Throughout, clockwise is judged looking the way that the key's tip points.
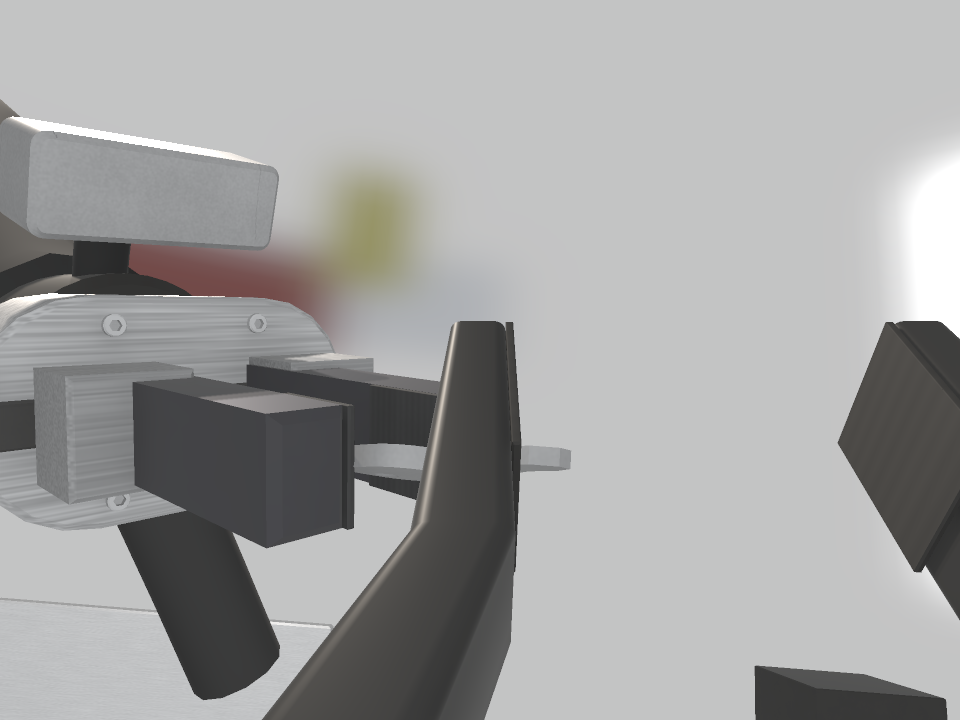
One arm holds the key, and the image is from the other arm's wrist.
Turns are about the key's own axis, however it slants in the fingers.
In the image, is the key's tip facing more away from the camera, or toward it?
Toward
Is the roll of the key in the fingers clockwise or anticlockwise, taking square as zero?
Anticlockwise
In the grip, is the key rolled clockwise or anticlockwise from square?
Anticlockwise
